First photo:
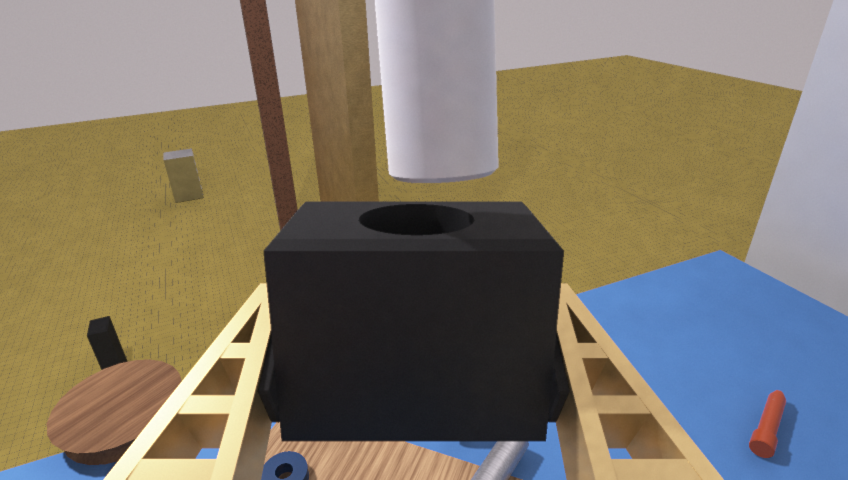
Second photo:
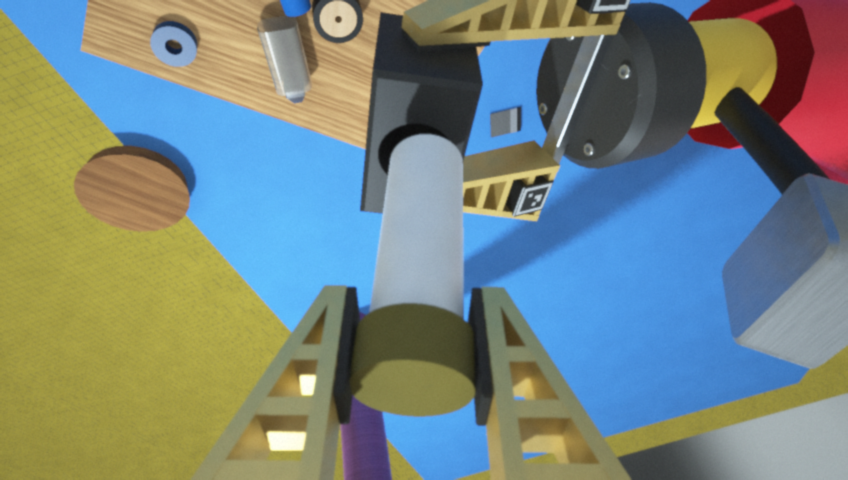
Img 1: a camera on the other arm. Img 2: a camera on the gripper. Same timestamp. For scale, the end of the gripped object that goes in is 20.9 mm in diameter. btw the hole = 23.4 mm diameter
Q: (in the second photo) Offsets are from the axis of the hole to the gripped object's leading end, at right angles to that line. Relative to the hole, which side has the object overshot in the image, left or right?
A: Right

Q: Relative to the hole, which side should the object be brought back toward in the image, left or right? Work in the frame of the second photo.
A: Left

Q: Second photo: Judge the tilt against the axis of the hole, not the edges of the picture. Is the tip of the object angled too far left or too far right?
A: Too far right

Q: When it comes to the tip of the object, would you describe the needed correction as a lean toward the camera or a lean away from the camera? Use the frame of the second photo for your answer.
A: Away

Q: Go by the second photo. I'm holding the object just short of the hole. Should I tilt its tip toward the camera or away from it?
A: Away from the camera.

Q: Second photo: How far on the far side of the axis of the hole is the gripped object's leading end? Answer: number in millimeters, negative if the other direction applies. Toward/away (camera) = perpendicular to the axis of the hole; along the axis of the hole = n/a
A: -4.7

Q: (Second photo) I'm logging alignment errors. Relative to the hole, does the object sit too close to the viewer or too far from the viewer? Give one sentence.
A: It sits too close to the viewer.

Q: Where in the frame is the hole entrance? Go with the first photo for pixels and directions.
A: [416, 218]

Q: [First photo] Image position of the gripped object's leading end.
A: [443, 174]

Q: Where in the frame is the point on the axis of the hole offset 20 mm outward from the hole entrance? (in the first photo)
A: [416, 116]

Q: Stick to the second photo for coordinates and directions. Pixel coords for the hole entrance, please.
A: [415, 156]

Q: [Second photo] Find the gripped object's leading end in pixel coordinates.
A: [426, 161]

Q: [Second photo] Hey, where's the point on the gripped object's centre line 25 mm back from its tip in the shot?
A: [422, 224]

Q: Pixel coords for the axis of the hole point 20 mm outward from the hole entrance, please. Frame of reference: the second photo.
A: [414, 197]

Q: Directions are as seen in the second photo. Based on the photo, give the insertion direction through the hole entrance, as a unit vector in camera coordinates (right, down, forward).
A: [0.01, -0.70, 0.71]

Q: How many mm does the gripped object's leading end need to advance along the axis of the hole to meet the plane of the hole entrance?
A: 9.4 mm

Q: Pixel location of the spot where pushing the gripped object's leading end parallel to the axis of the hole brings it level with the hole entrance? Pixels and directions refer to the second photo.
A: [426, 143]

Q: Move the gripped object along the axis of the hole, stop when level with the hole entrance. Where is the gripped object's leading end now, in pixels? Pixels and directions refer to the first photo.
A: [442, 221]

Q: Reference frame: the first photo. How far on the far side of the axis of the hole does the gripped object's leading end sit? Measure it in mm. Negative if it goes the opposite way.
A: -2.4

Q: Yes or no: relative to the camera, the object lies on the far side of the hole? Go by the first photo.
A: No
